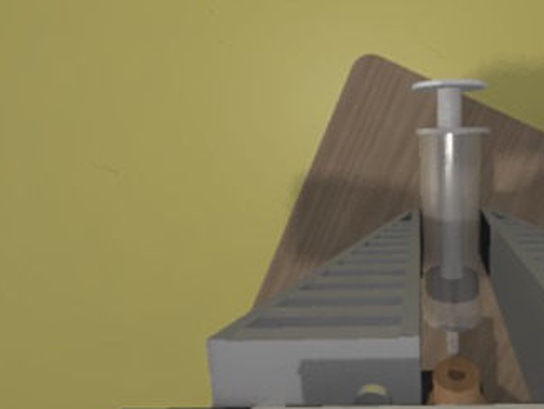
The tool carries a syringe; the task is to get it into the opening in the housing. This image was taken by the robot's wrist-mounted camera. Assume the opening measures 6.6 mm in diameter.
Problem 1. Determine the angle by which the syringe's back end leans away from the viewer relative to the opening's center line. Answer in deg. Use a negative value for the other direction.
3
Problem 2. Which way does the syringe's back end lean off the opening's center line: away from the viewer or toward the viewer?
away
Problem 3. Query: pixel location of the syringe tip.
(452, 350)
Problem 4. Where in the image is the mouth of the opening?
(456, 373)
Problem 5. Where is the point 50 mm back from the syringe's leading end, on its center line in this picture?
(450, 215)
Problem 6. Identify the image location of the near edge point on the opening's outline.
(456, 380)
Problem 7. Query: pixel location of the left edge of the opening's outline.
(447, 373)
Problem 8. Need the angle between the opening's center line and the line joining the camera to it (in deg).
51 degrees
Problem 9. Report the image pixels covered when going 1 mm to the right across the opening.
2.7
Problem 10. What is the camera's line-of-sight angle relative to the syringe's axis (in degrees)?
57 degrees
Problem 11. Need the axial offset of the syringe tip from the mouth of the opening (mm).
9 mm
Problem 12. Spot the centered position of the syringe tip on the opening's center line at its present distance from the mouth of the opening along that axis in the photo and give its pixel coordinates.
(456, 350)
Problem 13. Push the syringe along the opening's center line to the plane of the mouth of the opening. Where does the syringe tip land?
(453, 373)
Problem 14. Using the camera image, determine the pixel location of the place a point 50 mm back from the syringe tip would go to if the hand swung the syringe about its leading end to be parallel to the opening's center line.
(452, 217)
